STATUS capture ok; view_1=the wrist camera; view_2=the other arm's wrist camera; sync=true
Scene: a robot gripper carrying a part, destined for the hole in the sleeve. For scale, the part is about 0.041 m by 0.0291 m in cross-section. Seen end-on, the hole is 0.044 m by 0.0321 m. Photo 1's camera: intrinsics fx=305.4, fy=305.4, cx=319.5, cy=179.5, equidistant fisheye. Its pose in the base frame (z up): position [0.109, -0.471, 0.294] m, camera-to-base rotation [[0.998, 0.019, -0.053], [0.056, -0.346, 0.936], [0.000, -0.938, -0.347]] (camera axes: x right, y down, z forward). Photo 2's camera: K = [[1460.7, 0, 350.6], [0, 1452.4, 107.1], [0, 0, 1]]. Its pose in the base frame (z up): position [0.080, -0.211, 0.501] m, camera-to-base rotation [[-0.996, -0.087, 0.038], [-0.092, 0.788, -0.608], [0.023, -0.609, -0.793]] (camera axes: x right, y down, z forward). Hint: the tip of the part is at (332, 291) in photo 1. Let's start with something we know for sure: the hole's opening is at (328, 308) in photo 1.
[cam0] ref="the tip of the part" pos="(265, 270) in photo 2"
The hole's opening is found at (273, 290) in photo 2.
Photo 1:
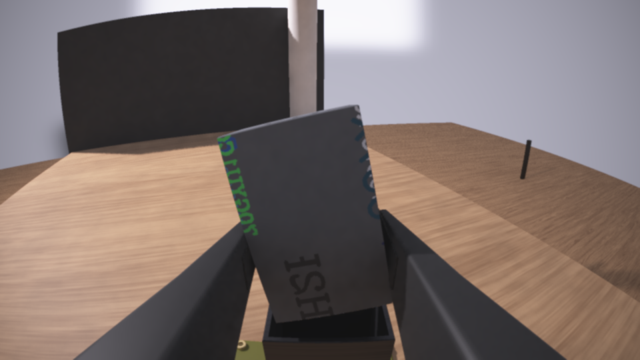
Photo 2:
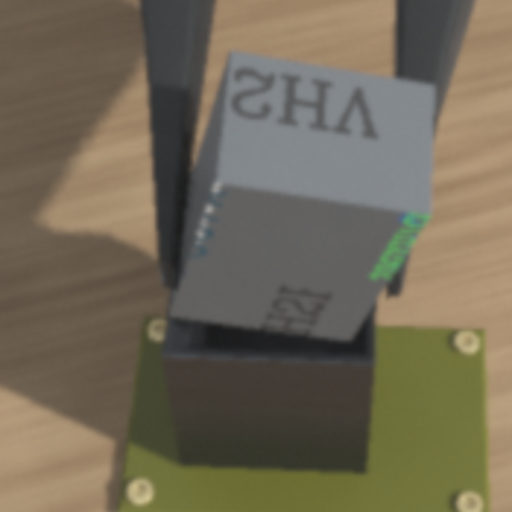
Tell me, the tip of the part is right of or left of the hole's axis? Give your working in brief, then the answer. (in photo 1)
Lower end at (332, 291), hole at (328, 308)
Gap along the axis ≈ 8.9 mm
Pushed straight in, it lands at (332, 308)
Its miss has a component of 4.1 px right
Scale that way ≈ 2.5 px/mm
Offset = 4.1 / 2.5 = 1.6 mm
So: right

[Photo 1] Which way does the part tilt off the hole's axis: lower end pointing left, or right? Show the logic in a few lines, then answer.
Lower end at (332, 291)
50 mm back along its center line: (302, 165)
If it were straight, that would be at (335, 166)
The difference has a component of 34.4 px left
At about 3.14 px/mm, that's 34.4 / 3.14 = 11.0 mm
Its upper end leans asin(11.0 / 50) = 13° that way, so its lower end points right
So: right

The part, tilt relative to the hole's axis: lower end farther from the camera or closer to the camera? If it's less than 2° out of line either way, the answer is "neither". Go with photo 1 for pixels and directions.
closer
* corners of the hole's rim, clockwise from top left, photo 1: (277, 282), (376, 282), (389, 335), (268, 336)
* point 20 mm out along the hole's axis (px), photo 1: (328, 269)
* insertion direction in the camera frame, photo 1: [0.00, 0.94, 0.35]
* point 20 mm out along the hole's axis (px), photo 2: (271, 244)
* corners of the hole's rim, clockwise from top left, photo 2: (185, 228), (369, 236), (366, 355), (171, 347)
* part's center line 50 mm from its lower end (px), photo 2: (311, 169)
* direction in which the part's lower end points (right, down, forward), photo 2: [-0.23, 0.49, 0.84]
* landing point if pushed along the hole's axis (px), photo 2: (266, 289)
